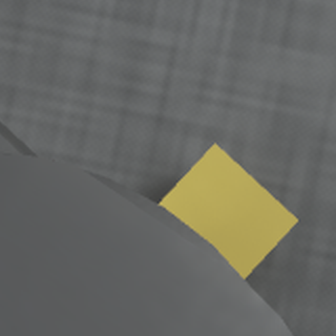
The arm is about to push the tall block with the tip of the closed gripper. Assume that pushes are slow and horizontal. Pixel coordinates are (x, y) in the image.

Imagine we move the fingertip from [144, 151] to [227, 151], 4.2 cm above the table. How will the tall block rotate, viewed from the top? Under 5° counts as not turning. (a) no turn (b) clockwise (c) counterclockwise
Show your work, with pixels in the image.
In the image, it goes mostly right.
The center of mass is at [213, 227].
The push's line passes above the center of mass.
Pushing right, above the center of mass, turns it clockwise.
Answer: b
